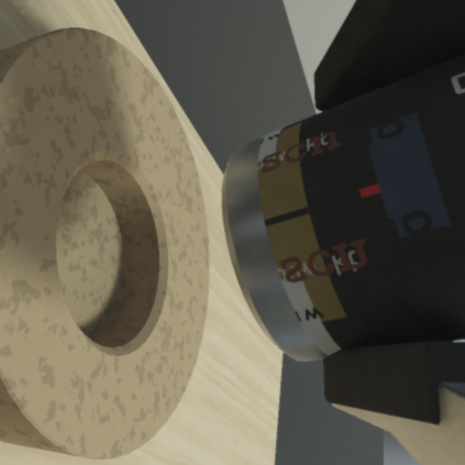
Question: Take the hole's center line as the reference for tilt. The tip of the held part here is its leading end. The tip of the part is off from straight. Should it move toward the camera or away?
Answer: toward
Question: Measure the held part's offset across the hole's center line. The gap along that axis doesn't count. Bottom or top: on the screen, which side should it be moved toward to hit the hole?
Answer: top
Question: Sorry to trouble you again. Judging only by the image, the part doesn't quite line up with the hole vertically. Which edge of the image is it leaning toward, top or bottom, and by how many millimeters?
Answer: Bottom, 2.3 mm
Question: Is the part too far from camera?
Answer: No
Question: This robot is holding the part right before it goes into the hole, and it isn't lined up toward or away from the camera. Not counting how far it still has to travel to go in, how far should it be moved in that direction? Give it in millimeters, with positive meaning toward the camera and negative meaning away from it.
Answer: -5.2 mm
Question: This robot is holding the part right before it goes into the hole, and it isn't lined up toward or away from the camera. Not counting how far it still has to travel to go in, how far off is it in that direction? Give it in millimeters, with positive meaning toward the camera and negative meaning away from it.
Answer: +5.2 mm
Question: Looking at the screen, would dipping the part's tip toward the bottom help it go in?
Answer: No
